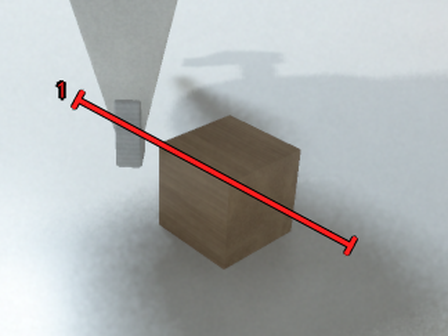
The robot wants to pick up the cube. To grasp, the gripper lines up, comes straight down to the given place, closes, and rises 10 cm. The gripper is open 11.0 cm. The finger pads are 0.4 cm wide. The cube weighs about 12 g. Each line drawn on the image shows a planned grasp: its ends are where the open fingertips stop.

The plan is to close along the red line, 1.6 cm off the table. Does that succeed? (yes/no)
yes
